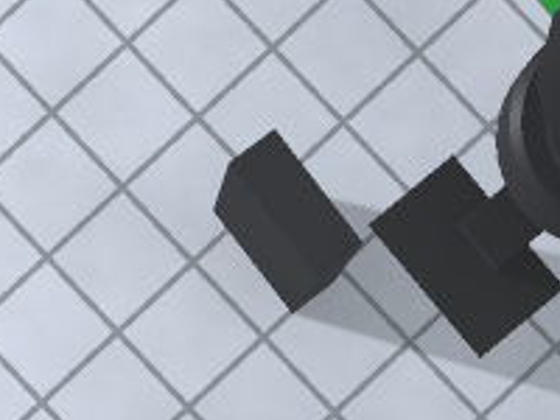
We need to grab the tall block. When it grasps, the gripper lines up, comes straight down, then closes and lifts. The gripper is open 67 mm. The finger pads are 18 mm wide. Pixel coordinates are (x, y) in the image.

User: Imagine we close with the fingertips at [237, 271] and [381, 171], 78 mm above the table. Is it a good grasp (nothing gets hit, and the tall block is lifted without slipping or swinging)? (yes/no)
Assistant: yes
